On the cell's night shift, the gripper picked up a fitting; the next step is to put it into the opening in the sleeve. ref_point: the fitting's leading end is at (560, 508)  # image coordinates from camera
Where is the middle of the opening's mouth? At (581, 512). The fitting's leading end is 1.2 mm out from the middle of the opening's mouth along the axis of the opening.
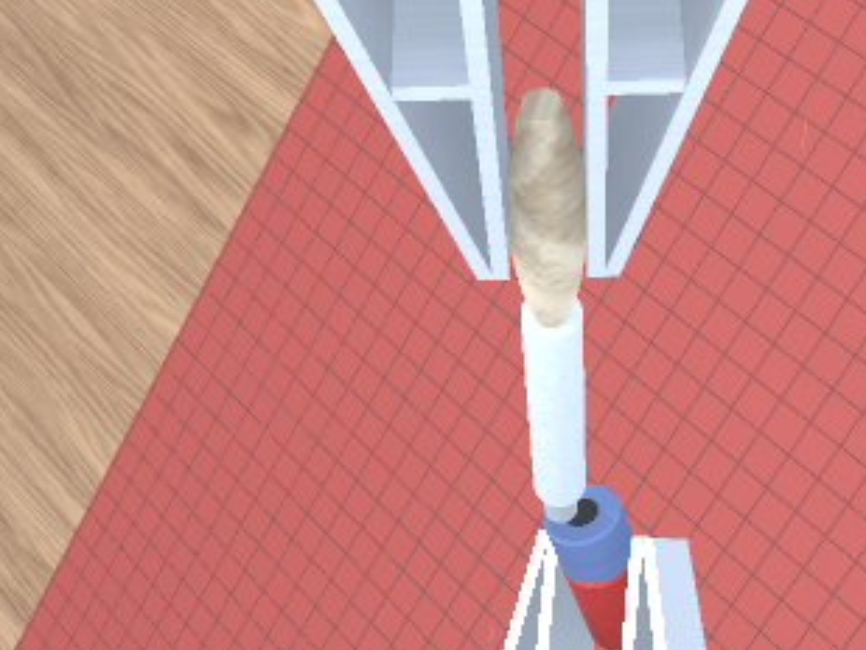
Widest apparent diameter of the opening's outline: 36 px
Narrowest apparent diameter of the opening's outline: 26 px

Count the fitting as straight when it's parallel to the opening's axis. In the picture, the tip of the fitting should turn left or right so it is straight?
right

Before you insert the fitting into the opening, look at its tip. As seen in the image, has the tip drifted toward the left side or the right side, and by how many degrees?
The left side, 9 degrees

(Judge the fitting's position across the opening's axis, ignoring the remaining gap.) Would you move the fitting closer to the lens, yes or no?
Yes
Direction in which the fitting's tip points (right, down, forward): [0.01, 0.48, 0.88]
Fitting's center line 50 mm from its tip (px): (550, 292)
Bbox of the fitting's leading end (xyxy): [544, 493, 577, 523]
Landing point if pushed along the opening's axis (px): (563, 514)

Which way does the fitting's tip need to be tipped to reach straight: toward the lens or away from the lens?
Toward the lens, by 20°.

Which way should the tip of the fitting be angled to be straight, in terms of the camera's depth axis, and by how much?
Toward the camera, 20°
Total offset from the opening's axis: 2 mm
